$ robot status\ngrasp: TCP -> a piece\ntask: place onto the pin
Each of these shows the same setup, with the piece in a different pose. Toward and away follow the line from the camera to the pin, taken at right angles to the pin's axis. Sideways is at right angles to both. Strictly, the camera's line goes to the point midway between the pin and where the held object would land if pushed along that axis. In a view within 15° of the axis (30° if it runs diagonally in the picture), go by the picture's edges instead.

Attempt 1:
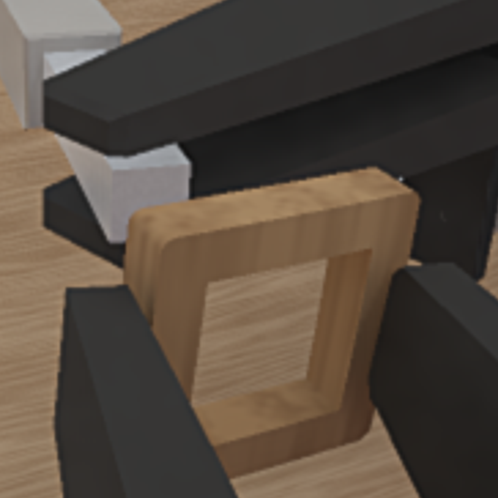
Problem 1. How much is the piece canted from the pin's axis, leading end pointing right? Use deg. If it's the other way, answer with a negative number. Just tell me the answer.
-10.6
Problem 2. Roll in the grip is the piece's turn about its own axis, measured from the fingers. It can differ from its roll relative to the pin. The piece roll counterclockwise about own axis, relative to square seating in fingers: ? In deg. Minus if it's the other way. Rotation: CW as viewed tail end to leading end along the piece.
0.1
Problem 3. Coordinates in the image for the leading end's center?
(244, 319)
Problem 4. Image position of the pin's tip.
(150, 203)
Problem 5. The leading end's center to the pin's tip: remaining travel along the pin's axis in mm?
27.3 mm

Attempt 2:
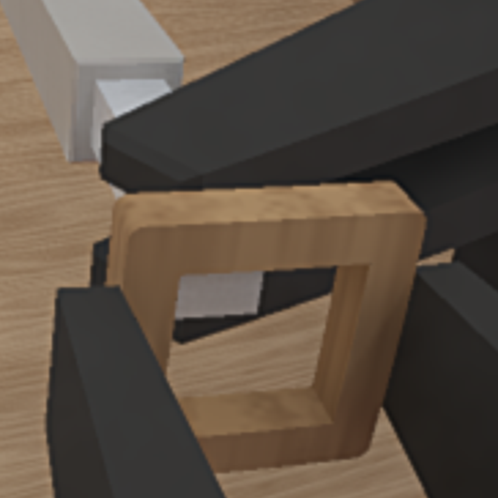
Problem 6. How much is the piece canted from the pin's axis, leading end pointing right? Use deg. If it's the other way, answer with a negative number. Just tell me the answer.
0.0
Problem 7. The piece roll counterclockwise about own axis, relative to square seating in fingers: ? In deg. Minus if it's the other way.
0.0
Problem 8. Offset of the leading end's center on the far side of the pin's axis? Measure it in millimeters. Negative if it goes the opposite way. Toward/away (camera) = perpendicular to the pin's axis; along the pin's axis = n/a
0.0
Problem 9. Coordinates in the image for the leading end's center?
(242, 318)
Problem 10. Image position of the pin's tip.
(220, 277)
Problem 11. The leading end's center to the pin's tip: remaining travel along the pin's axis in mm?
7.5 mm

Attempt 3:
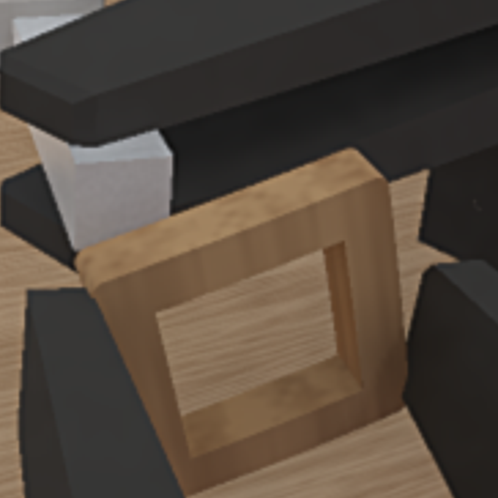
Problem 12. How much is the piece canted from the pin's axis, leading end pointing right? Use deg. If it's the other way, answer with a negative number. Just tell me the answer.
-2.7
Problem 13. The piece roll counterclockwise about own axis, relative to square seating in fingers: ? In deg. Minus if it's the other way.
18.3
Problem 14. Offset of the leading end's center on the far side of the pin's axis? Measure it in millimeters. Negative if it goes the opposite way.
13.3
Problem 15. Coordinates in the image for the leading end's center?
(243, 318)
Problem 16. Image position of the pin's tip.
(123, 204)
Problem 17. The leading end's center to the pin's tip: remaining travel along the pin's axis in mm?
7.0 mm

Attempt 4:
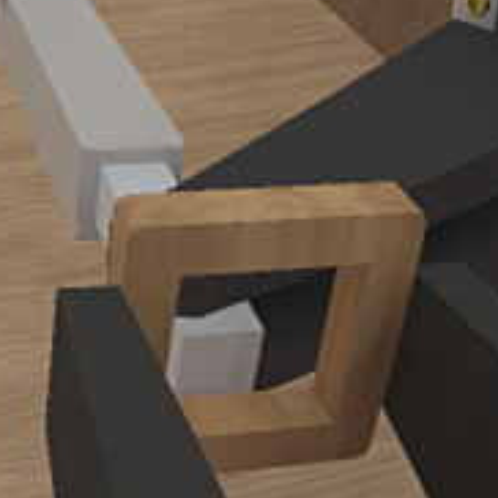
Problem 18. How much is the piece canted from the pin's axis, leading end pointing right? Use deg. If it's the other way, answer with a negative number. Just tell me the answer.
0.5
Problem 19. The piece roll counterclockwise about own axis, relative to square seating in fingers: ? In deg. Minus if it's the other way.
0.0
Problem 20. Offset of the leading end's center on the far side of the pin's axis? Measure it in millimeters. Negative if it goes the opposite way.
-13.6
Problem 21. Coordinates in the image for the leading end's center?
(242, 318)
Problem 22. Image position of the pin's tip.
(217, 368)
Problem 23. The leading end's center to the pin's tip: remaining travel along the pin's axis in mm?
11.1 mm
